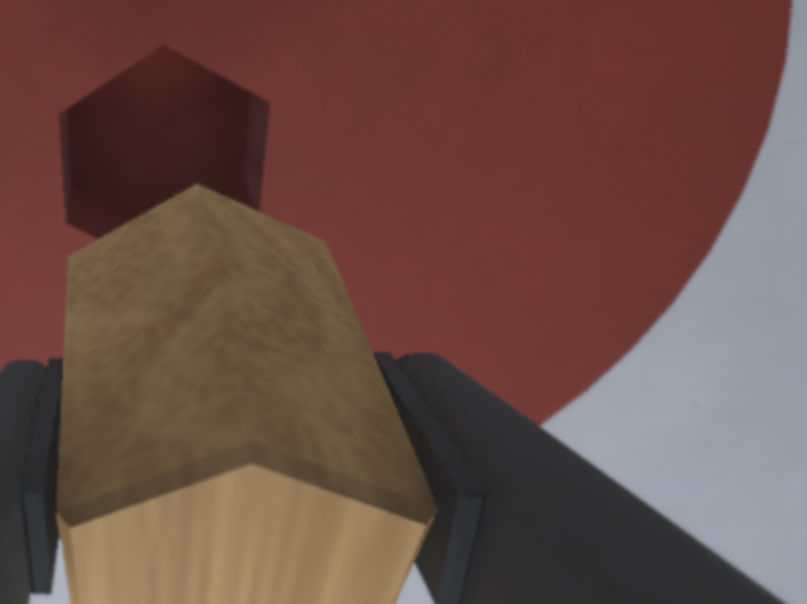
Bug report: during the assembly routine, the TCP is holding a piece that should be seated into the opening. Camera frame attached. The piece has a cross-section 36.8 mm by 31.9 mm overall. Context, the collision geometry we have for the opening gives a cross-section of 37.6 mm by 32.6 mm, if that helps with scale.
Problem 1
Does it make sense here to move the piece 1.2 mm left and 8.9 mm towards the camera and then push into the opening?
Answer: No. Tilt the piece's tail end 9° towards the camera, pivoting on its leading end. Then make that move, and push it straight in.

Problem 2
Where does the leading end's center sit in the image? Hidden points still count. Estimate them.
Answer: (190, 300)

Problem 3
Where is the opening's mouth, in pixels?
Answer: (161, 166)

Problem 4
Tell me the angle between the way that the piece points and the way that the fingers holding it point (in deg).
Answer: 16°

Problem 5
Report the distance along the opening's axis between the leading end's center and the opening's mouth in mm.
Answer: 28.9 mm

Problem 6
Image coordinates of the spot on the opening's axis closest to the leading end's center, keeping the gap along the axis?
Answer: (172, 242)

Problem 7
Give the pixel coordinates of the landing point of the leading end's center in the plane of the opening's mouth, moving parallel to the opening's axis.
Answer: (176, 215)
